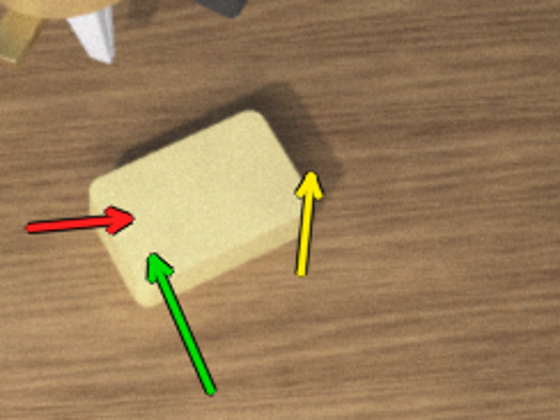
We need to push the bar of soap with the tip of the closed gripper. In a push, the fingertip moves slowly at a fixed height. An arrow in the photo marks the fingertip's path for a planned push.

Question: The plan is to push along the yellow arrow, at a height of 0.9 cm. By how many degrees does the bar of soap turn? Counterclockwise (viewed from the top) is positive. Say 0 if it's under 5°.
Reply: 25
